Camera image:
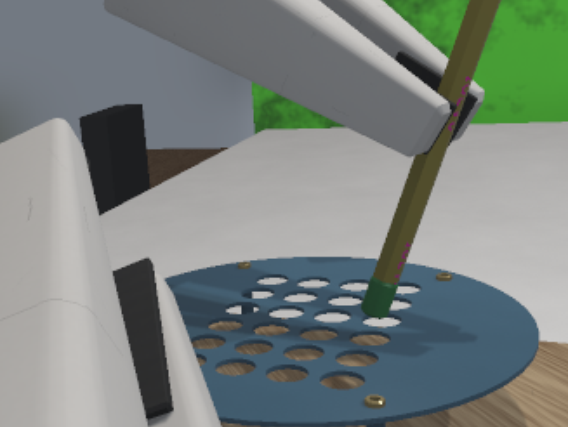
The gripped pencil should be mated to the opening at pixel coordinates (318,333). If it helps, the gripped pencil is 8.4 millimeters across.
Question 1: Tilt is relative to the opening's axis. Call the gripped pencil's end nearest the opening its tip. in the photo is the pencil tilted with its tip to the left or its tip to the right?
left
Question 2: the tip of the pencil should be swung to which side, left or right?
right
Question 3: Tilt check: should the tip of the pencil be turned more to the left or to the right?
right
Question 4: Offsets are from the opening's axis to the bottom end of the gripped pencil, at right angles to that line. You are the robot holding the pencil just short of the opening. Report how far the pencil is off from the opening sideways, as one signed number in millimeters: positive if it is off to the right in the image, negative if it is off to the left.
+17 mm
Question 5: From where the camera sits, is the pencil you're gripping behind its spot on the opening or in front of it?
In front
